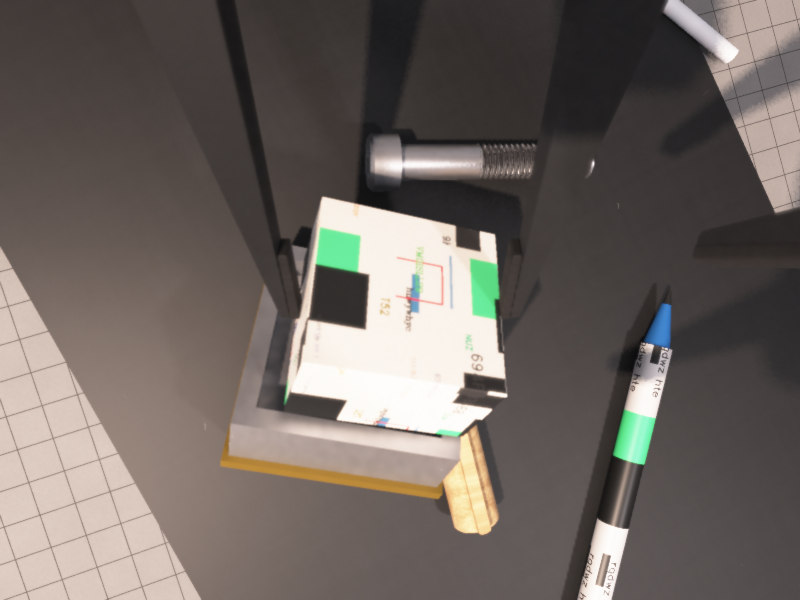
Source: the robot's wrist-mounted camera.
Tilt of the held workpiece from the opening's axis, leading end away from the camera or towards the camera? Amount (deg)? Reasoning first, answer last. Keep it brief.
If it were straight, the held workpiece would be seen about 33° from end-on
It's seen about 32° from end-on
Its rear end leans 33 - 32 = 1° towards the camera, so its leading end points away from the camera
Answer: 1° away
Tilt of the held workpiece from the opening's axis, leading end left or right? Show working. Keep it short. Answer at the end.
Leading end at (379, 344)
20 mm back along its center line: (400, 308)
If it were straight, that would be at (396, 304)
The difference has a component of 4.9 px right
At about 3.92 px/mm, that's 4.9 / 3.92 = 1.3 mm
Its rear end leans asin(1.3 / 20) = 4° that way, so its leading end points left
Answer: left
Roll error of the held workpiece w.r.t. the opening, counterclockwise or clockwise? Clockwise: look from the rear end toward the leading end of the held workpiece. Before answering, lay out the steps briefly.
Across its leading end, its midline runs from (294, 329) to (460, 357)
Matched to the opening, that would run from (295, 325) to (460, 361)
So it's rolled about 3° counterclockwise
Answer: counterclockwise
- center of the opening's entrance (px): (361, 343)
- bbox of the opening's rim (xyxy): [256, 258, 446, 438]
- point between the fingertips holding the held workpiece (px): (400, 310)
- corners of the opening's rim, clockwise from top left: (289, 258), (446, 290), (441, 438), (256, 407)
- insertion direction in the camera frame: [-0.24, 0.56, 0.80]
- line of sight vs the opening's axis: 32°
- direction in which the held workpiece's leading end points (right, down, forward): [-0.29, 0.52, 0.81]
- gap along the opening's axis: 3.2 mm
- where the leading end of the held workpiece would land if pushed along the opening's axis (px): (377, 349)
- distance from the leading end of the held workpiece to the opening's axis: 5.0 mm
